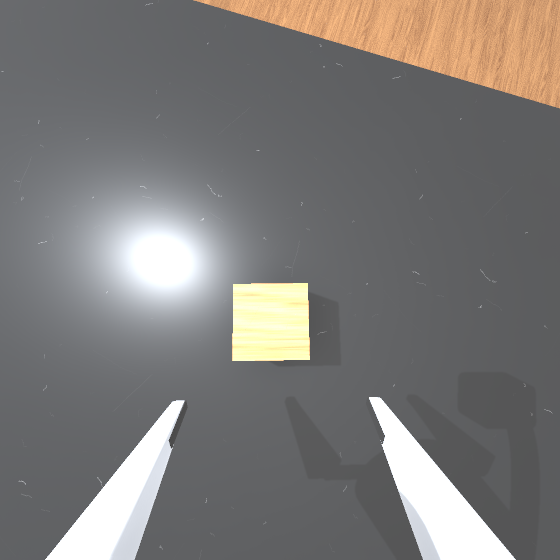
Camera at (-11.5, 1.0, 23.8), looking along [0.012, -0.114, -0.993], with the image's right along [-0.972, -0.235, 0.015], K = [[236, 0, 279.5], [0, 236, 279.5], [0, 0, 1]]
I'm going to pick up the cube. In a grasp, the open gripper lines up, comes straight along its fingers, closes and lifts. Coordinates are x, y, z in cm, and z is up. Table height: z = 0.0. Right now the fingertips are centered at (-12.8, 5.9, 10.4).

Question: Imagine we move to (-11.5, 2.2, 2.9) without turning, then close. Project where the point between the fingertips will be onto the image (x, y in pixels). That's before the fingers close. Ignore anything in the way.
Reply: (272, 319)

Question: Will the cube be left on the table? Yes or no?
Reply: No
